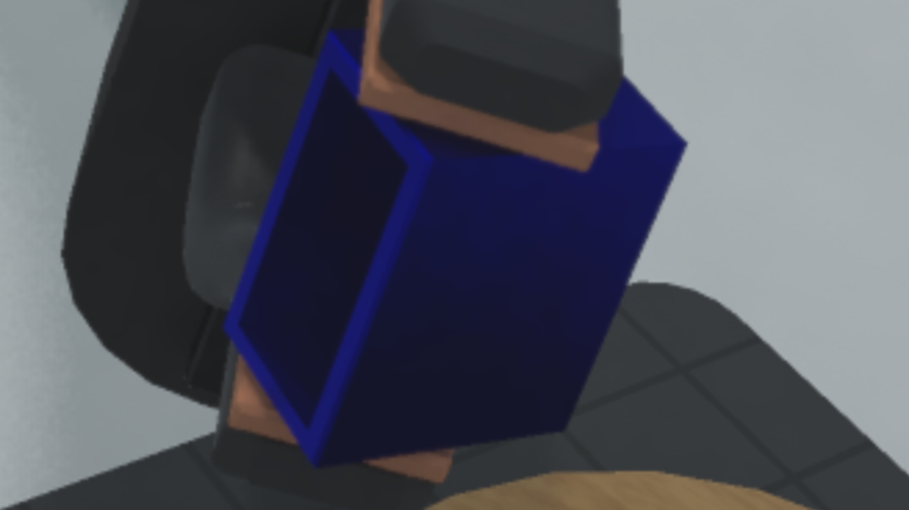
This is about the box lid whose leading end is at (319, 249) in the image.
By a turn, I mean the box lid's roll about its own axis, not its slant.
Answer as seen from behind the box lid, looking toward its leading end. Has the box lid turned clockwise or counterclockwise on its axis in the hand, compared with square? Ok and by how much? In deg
4° clockwise
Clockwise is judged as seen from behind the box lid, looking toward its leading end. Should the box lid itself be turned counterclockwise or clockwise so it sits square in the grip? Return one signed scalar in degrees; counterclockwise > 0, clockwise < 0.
4
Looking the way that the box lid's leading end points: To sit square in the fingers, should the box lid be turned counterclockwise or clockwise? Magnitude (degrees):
4° counterclockwise
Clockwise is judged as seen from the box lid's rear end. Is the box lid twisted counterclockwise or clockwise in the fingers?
Clockwise
